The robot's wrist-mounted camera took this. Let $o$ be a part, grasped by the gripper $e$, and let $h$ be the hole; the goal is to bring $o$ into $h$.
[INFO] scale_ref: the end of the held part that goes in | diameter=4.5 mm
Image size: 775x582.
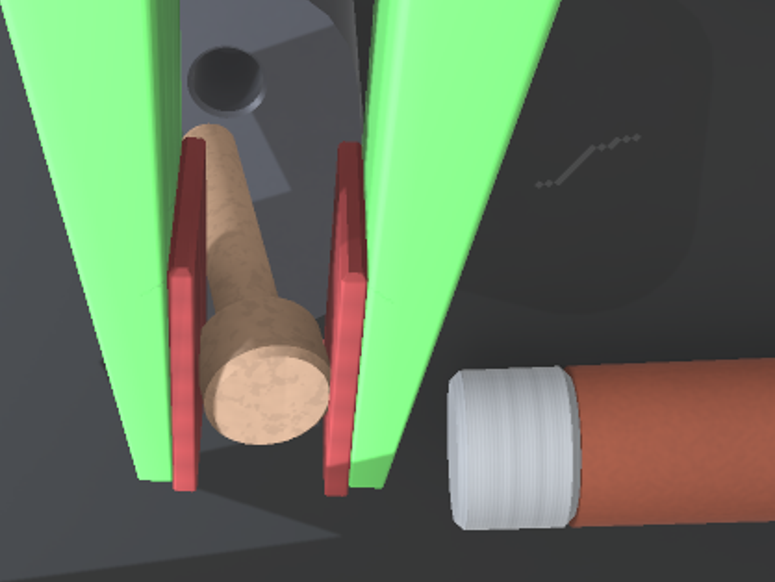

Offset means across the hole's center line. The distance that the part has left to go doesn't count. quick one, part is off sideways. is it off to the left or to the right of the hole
to the left

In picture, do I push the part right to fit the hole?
Yes

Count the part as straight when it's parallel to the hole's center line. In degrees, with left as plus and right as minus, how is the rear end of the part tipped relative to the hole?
-11°

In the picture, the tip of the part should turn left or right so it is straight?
right

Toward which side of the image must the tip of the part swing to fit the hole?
Right

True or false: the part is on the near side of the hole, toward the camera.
True

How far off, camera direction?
0.6 mm too close to the camera.

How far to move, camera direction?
0.6 mm away from the camera.
